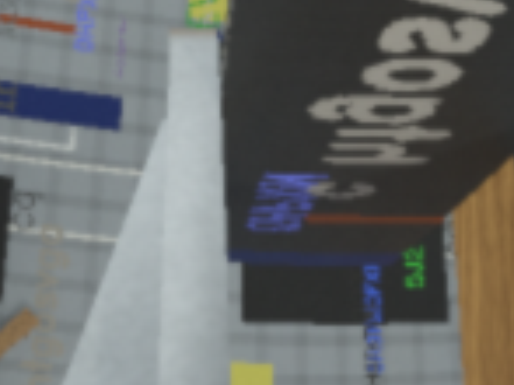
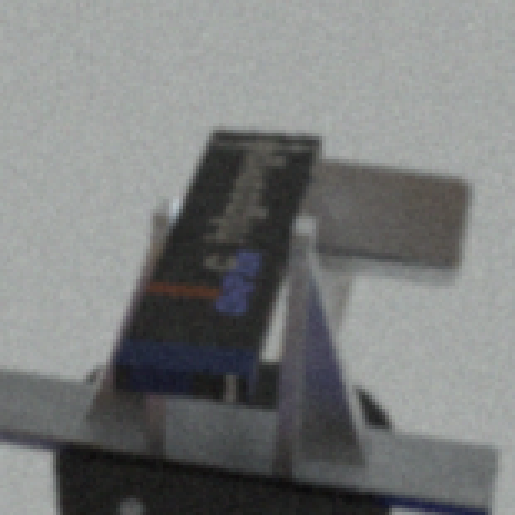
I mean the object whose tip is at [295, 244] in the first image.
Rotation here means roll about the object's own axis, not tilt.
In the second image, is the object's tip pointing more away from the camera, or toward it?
Toward
